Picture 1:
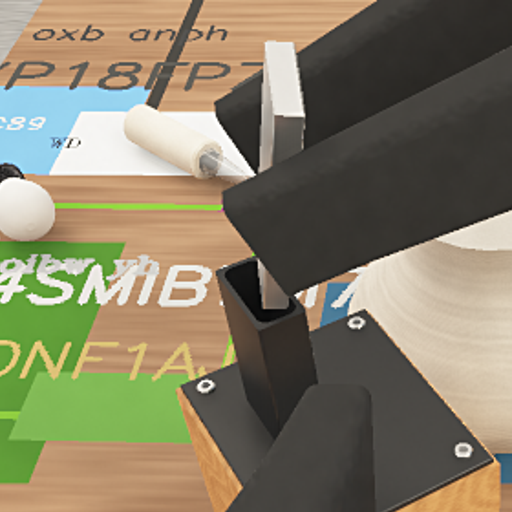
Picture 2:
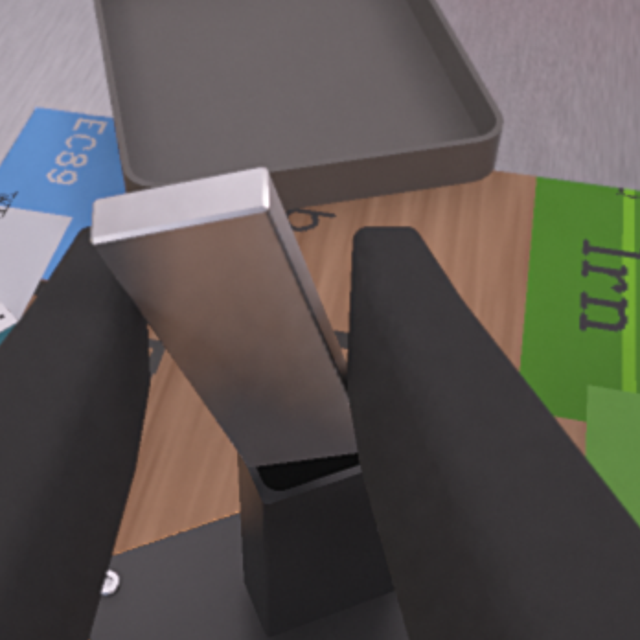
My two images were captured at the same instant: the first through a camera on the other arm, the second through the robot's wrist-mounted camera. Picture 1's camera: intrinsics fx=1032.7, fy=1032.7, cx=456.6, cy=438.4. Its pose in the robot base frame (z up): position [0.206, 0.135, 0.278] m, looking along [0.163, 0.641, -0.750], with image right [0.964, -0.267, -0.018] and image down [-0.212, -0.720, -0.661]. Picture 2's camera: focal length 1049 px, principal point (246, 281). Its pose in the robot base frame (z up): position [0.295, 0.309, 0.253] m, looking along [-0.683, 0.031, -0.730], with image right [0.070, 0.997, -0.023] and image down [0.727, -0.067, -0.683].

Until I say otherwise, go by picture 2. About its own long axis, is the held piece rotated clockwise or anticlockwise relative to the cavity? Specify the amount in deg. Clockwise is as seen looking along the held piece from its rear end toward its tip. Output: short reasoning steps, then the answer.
Across its tip, its midline runs from (249, 450) to (368, 434)
Matched to the cavity, that would run from (253, 469) to (362, 414)
So it's rolled about 21° clockwise
So: clockwise, 21 degrees
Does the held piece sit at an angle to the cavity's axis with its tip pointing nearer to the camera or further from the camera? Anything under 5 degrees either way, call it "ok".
further
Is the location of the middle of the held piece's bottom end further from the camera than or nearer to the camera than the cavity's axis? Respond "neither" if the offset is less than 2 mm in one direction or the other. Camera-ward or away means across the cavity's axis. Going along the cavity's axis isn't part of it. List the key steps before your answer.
Picture 2: tip at (308, 442), cavity at (327, 445)
Picture 1: tip at (271, 276), cavity at (259, 290)
Let g be the gap along the axis, d the offset away from picture 2's camera, and s the offset to the right in picture 2
s ≈ -2.7 mm
In picture 2 it looks 0.3 mm out along the axis: 0.56 g + 0.83 d + 0.01 s = 0.3
In picture 1 it looks 2.5 mm out along the axis: 0.77 g + 0.09 d + 0.63 s = 2.5
Solving: g = 5.9 mm, d = -3.6 mm
So: nearer
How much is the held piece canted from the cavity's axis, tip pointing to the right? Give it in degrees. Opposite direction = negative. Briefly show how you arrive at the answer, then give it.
Tip at (308, 442)
50 mm back along its center line: (200, 246)
If it were straight, that would be at (317, 173)
The difference has a component of 110.4 px to the left
At about 9.56 px/mm, that's 110.4 / 9.56 = 11.5 mm
Its rear end leans asin(11.5 / 50) = 13° that way, so its tip points to the right
So: 13
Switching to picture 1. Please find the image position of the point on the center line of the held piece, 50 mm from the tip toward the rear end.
(282, 108)
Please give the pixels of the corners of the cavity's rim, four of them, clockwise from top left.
(220, 271), (258, 257), (299, 309), (260, 325)
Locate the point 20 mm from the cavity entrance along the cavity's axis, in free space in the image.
(244, 218)
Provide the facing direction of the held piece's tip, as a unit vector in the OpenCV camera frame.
[-0.19, 0.48, 0.86]
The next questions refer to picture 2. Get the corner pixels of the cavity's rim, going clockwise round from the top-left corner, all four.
(245, 443), (381, 399), (409, 448), (268, 496)
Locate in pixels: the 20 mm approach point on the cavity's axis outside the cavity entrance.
(332, 360)
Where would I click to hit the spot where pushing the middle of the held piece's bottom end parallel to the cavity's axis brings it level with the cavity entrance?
(307, 465)
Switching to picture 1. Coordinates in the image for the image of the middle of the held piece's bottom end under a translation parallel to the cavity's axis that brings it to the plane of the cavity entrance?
(275, 296)
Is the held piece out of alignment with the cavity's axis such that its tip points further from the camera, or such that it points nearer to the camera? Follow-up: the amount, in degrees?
further, 15 degrees
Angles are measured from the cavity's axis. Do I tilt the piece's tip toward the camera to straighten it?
Yes.
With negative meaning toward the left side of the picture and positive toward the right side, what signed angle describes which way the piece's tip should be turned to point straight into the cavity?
+9°
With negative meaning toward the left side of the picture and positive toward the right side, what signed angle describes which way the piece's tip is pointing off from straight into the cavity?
-9°
